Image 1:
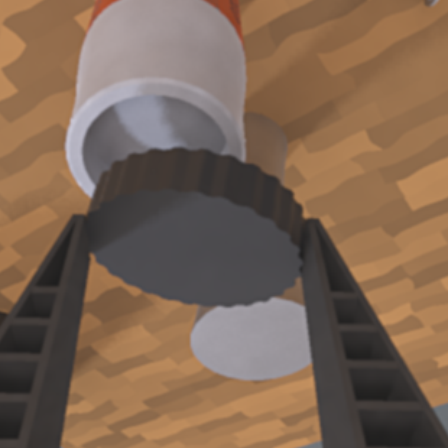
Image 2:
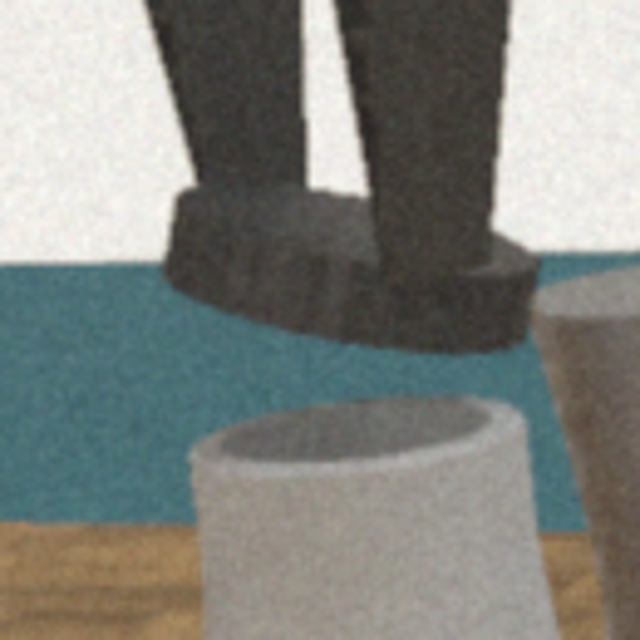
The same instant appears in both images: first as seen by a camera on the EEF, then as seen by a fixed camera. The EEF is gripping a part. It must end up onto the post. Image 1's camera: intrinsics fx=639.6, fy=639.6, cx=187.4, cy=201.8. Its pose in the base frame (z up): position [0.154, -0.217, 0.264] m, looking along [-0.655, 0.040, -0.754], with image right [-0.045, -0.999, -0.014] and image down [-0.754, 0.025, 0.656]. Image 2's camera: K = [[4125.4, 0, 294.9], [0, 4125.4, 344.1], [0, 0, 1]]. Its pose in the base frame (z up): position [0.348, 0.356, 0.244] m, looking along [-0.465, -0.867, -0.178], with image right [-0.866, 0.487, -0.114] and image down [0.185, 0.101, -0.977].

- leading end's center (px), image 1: (198, 216)
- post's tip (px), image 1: (155, 158)
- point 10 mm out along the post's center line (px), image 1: (153, 179)
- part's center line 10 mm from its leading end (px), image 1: (192, 246)
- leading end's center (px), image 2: (343, 304)
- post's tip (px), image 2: (355, 431)
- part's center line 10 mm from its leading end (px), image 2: (354, 244)
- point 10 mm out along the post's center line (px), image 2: (348, 369)
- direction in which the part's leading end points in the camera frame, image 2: [-0.18, 0.96, 0.21]
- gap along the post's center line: 17.8 mm
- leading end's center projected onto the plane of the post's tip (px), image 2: (355, 413)
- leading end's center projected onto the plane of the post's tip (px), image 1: (198, 176)

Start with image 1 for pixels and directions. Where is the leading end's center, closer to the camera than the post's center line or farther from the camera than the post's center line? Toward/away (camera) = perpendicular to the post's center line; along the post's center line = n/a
farther

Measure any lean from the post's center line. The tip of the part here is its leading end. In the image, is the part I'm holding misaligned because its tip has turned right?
Yes

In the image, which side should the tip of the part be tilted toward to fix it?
Left

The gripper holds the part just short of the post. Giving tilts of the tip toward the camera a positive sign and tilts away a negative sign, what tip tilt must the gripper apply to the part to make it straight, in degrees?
-14°
